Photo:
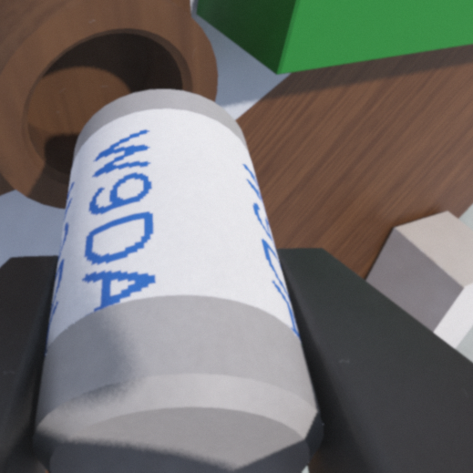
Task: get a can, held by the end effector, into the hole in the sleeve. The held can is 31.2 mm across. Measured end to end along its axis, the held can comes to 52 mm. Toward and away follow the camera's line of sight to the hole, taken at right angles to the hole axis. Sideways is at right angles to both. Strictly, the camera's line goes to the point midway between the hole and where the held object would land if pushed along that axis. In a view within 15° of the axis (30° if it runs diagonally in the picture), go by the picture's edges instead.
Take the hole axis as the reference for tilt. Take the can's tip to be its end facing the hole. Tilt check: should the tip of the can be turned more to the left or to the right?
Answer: left
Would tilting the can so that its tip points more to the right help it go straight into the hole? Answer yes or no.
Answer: no
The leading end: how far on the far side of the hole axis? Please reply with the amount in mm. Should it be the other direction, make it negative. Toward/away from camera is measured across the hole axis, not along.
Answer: 4
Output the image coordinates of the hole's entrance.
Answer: (112, 114)
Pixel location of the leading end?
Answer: (160, 155)
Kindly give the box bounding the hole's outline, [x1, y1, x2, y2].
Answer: [30, 36, 186, 181]
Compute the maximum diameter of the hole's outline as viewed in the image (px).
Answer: 168 px
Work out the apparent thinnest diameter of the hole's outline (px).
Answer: 131 px
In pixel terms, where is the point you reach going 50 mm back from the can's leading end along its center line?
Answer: (178, 447)
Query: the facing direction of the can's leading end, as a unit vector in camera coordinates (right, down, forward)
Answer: [-0.03, -0.62, 0.79]
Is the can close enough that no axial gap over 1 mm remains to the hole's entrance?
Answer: No
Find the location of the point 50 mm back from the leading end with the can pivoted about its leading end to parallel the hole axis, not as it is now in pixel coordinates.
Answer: (352, 400)
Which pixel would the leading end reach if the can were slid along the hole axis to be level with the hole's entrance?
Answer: (132, 119)
